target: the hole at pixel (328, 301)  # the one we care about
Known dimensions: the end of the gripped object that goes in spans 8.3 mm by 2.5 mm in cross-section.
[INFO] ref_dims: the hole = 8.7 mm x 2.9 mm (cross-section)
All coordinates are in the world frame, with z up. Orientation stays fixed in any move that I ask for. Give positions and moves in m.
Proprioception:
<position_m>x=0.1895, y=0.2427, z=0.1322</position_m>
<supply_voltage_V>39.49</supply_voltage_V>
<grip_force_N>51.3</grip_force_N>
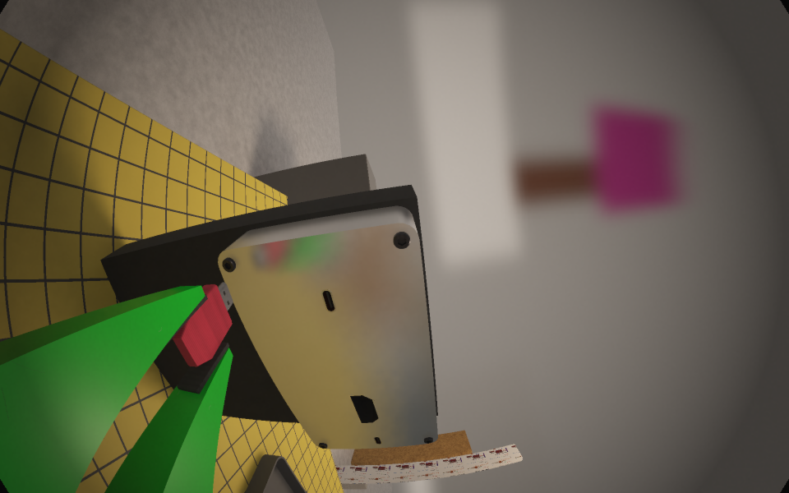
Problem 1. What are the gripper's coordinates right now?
x=0.1895, y=0.2427, z=0.1322
